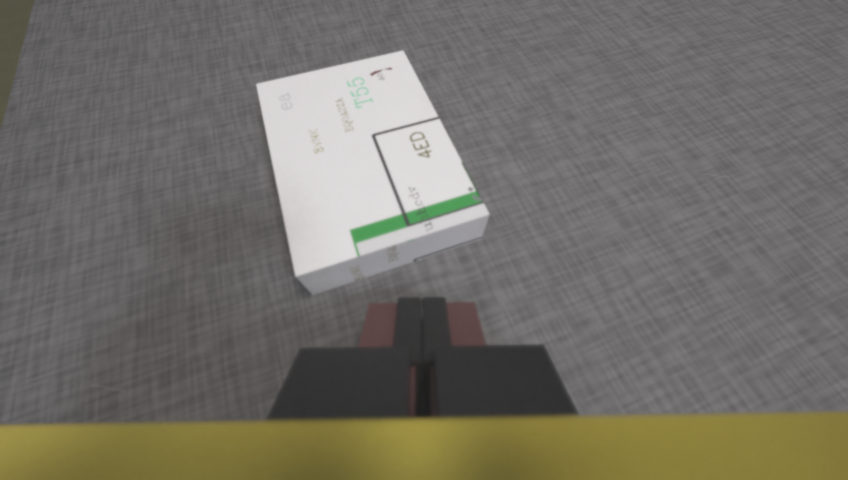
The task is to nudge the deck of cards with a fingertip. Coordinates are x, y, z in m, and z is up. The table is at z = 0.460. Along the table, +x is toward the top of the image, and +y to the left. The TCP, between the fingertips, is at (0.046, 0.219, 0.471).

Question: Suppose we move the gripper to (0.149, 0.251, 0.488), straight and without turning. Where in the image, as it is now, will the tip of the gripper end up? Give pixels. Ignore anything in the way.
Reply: (344, 56)

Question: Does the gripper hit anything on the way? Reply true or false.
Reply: true
